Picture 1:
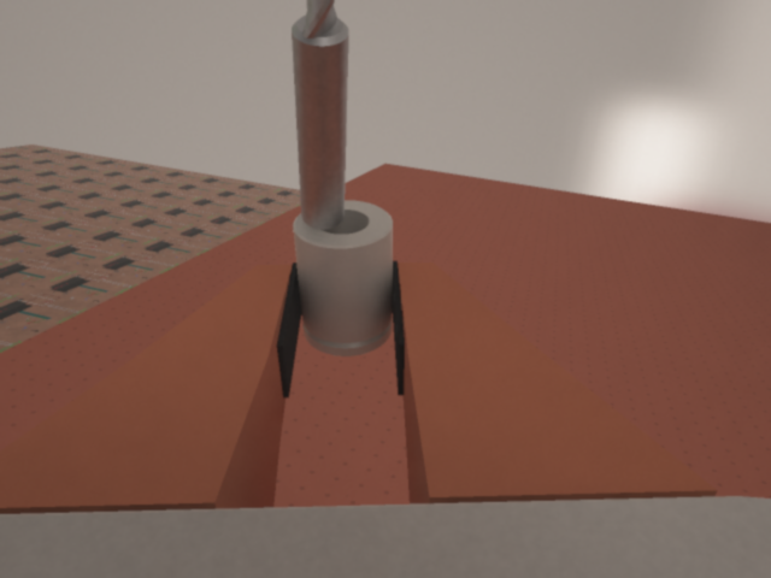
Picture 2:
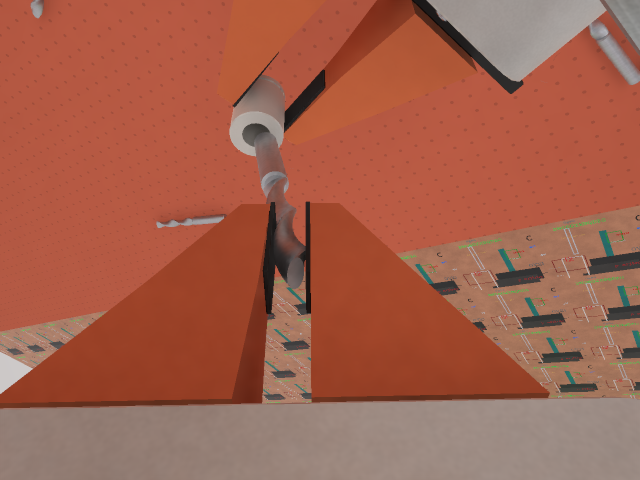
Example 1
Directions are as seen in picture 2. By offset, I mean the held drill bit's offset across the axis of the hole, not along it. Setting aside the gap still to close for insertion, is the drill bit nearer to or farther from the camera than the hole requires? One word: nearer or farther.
farther
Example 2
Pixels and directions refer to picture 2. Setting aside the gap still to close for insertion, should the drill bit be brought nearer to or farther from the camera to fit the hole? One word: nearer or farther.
nearer
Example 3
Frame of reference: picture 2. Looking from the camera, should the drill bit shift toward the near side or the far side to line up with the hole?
Near side
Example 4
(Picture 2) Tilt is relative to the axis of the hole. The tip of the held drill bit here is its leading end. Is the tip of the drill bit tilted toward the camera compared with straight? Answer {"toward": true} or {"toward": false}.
{"toward": false}
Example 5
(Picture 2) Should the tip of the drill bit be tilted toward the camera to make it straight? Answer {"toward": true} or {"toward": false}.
{"toward": true}
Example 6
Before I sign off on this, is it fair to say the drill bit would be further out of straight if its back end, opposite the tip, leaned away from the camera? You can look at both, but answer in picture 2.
No
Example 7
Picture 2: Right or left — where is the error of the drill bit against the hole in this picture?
Right
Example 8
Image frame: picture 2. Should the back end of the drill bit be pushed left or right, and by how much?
Left, 5.7°
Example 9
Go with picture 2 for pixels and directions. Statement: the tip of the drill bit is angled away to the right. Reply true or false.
false
